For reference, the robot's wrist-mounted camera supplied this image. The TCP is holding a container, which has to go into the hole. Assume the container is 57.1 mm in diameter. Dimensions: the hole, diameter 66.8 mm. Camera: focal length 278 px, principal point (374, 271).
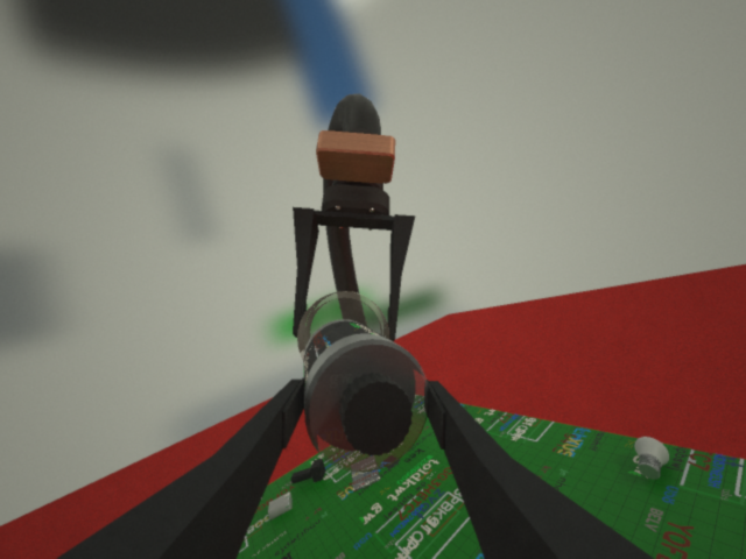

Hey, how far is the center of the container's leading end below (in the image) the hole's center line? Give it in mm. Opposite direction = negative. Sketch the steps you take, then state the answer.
Leading end at (342, 357), hole at (343, 337)
Gap along the axis ≈ 22.2 mm
Pushed straight in, it lands at (343, 350)
Its miss has a component of 13.4 px toward the bottom of the picture
Scale that way ≈ 1.21 px/mm
Offset = 13.4 / 1.21 = 11.1 mm
Answer: 11.1
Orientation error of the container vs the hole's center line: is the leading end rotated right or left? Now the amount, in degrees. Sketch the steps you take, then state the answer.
Leading end at (342, 357)
50 mm back along its center line: (353, 376)
If it were straight, that would be at (336, 377)
The difference has a component of 16.9 px right
At about 1.72 px/mm, that's 16.9 / 1.72 = 9.8 mm
Its tail end leans asin(9.8 / 50) = 11° that way, so its leading end points left
Answer: Left, 11°
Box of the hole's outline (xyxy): [304, 298, 382, 377]
